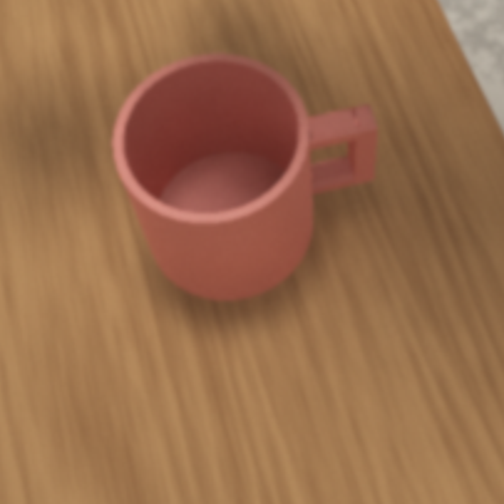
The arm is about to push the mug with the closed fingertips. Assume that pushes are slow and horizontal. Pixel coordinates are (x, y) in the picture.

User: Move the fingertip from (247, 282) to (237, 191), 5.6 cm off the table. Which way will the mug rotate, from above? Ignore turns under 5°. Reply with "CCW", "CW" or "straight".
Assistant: straight
